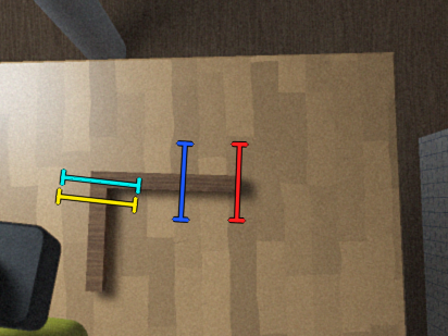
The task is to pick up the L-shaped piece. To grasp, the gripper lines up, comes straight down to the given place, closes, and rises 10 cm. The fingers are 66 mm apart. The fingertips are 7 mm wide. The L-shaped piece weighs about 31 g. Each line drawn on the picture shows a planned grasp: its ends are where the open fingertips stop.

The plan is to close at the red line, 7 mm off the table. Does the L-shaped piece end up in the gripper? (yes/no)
yes
